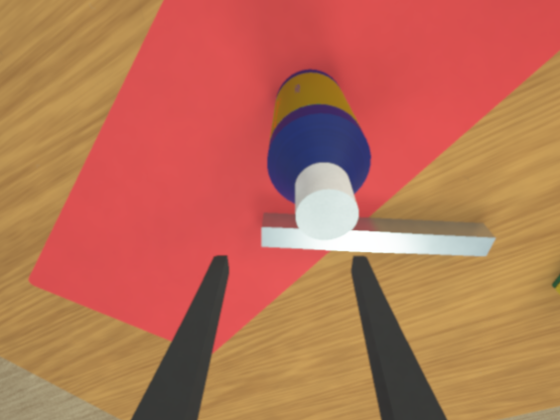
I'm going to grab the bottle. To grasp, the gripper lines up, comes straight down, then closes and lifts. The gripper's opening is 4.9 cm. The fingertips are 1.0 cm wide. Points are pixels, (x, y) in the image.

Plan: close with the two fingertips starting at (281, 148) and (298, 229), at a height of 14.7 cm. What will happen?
It slips out as the fingers close.
